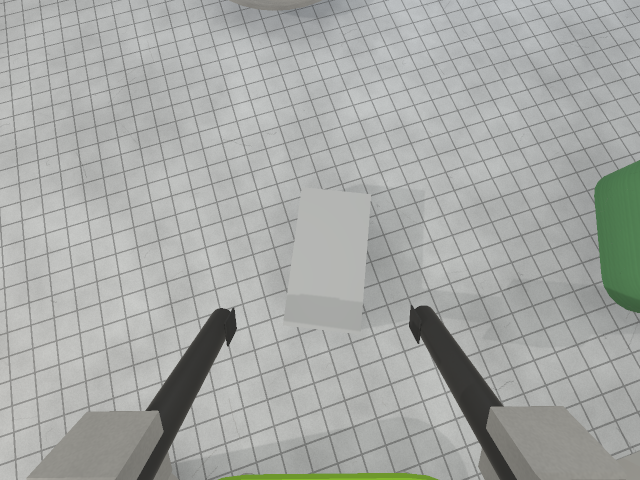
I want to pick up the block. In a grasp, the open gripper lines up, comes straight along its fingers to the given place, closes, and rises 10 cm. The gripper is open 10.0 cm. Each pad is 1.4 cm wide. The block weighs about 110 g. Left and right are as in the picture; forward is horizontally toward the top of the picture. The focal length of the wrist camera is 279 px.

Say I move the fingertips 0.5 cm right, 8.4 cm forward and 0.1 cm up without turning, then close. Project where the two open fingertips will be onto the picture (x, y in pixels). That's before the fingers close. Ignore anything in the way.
(251, 183) and (407, 180)

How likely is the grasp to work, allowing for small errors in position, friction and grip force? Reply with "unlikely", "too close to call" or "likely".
unlikely
